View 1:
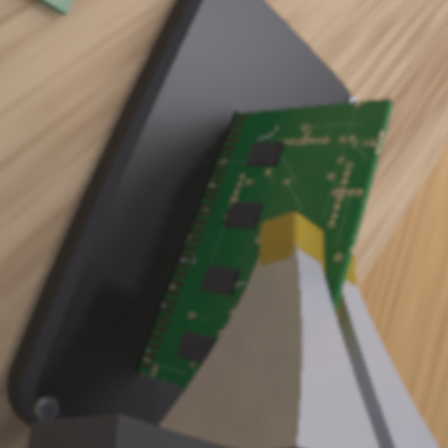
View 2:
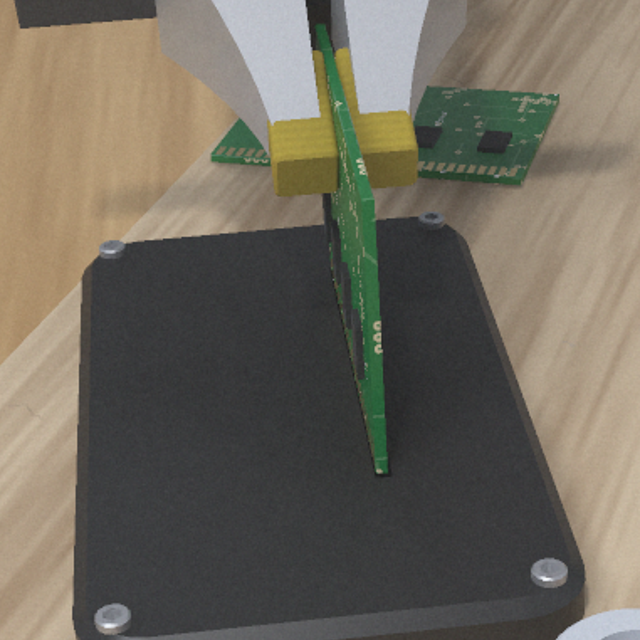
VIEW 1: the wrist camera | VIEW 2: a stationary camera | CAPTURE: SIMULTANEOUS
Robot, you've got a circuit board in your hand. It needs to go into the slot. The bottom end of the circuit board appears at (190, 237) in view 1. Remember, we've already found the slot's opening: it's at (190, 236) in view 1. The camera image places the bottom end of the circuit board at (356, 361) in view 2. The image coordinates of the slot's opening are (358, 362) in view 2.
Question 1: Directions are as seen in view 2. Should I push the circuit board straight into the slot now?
Yes. It's lined up and straight, so push it straight in.
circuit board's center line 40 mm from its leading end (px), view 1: (348, 250)
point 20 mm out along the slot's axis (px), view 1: (260, 242)
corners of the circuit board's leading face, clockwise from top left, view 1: (234, 116), (238, 120), (144, 369), (138, 367)
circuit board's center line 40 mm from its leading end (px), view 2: (341, 107)
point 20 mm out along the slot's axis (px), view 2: (352, 242)
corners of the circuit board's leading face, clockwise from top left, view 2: (331, 271), (341, 270), (386, 469), (375, 470)
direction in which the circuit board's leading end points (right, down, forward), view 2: [0.05, 0.79, 0.61]
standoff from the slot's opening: 0.2 mm
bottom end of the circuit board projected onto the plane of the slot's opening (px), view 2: (356, 362)
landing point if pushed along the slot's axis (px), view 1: (190, 237)
